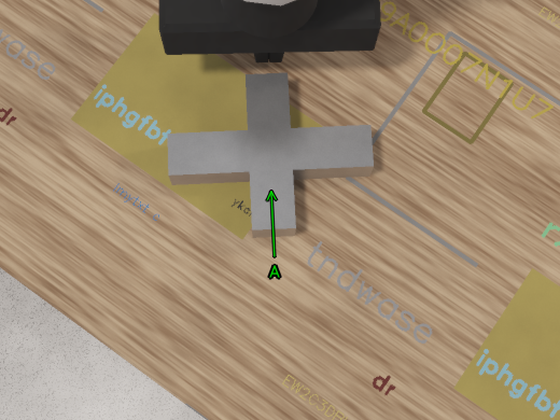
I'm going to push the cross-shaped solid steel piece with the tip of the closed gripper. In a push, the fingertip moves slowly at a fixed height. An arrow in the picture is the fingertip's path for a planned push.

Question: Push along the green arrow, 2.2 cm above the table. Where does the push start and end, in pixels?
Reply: From (274, 256) to (271, 191)

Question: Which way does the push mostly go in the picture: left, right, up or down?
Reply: up

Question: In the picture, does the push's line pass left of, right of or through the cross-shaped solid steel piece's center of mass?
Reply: Through it

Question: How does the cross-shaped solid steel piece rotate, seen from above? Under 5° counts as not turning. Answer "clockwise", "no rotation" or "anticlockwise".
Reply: no rotation
